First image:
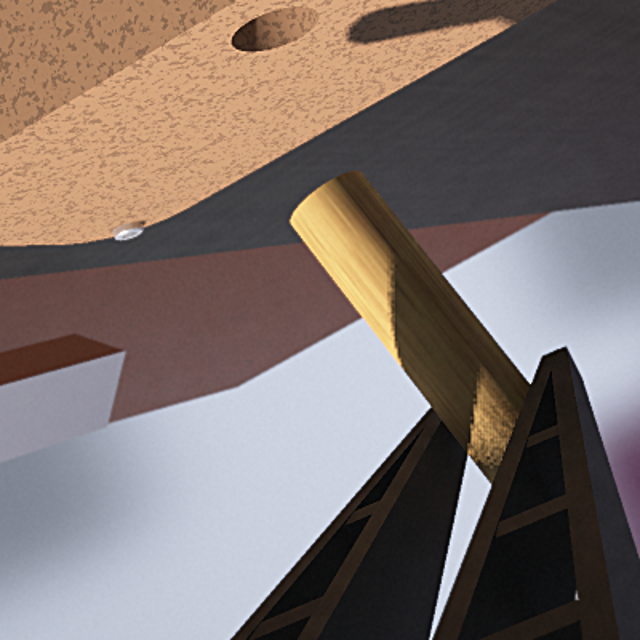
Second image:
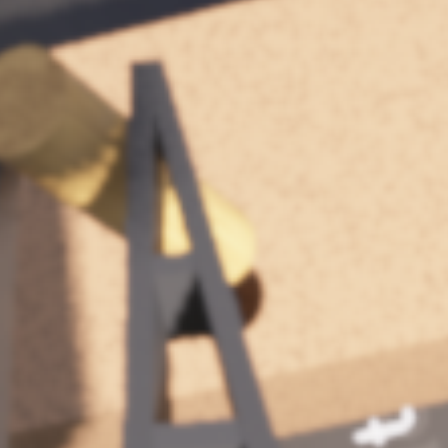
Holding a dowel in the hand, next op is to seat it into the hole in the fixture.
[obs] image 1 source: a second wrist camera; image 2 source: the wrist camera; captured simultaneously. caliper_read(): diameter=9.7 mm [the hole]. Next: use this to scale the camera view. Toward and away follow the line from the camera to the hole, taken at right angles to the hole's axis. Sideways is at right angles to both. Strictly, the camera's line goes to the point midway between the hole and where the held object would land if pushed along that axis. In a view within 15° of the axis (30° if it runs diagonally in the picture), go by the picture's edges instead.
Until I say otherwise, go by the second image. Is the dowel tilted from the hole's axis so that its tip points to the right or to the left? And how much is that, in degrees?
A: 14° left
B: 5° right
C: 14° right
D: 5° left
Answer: C
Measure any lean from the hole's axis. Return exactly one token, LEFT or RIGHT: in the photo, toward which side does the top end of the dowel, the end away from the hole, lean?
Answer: LEFT
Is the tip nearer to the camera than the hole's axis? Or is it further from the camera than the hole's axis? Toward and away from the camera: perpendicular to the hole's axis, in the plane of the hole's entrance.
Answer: Nearer
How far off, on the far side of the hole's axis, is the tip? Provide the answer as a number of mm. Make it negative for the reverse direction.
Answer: -1
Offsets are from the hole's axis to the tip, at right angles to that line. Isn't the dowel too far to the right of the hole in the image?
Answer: Yes
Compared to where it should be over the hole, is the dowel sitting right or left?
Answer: right
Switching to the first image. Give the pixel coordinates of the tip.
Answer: (327, 198)
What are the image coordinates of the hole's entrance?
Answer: (275, 29)
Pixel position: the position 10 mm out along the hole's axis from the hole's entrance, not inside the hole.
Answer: (309, 110)
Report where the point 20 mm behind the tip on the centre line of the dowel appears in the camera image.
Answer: (444, 348)
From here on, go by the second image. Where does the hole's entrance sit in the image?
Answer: (222, 296)
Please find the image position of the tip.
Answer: (213, 245)
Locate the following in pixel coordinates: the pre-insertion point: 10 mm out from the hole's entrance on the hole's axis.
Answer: (210, 269)
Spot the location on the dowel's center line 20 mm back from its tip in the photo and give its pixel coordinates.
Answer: (122, 179)
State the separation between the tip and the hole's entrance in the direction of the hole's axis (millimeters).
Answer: 20
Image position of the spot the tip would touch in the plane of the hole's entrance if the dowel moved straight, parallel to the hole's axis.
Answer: (236, 301)
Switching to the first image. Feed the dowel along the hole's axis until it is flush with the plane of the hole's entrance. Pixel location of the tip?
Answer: (260, 34)
